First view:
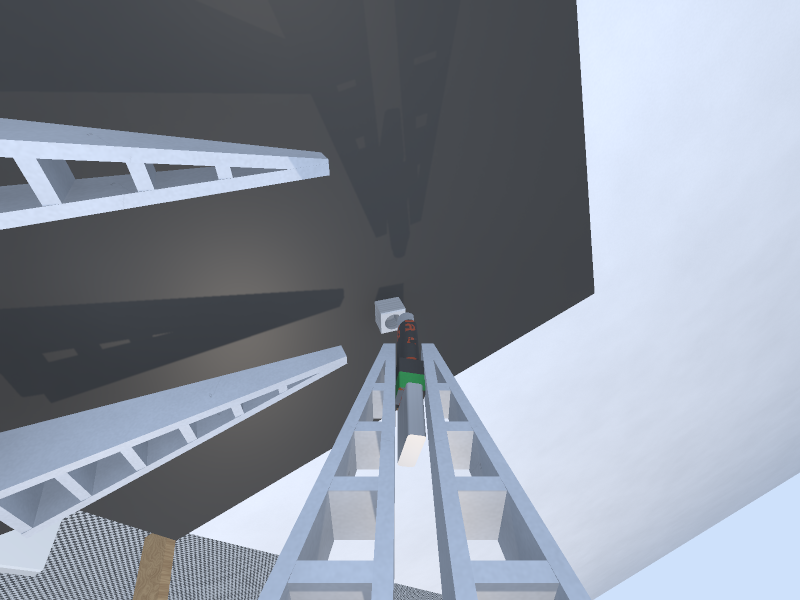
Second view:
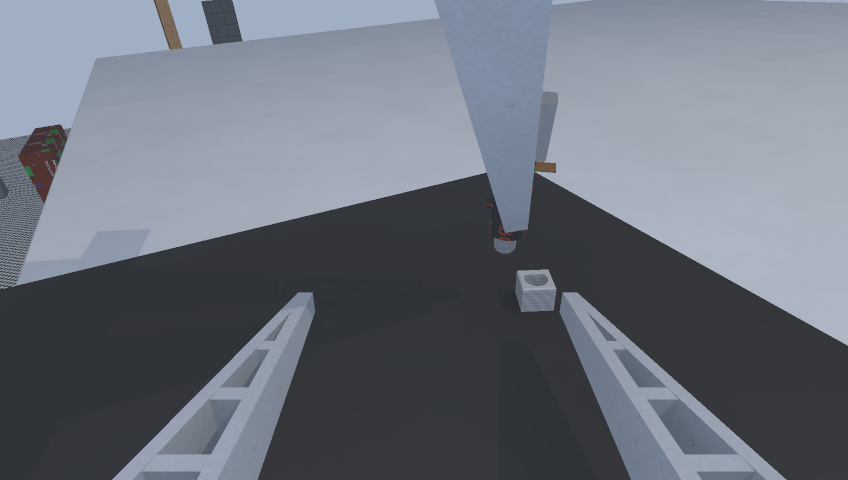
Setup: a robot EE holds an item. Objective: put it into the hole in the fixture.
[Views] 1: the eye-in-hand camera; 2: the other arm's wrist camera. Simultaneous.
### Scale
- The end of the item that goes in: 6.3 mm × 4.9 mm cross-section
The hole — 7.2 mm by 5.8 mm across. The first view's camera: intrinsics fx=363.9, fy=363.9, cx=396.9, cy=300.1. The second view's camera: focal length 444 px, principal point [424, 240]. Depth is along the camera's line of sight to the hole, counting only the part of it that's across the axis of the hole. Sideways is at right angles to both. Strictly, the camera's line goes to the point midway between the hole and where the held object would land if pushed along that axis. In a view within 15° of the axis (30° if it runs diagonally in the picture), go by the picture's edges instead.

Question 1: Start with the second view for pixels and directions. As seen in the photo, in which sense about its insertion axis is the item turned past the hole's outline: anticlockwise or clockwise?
clockwise
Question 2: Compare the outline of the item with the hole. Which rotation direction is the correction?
Counterclockwise
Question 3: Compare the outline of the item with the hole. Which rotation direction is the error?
Clockwise
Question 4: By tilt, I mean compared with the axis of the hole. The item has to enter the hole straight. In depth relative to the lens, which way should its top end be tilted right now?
Away from the lens
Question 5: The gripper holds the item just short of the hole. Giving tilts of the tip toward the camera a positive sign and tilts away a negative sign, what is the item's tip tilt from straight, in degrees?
-19°
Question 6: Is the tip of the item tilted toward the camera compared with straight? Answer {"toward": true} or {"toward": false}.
{"toward": false}
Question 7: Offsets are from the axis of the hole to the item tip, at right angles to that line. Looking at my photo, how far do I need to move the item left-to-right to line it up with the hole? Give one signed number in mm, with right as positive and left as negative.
+9.9 mm
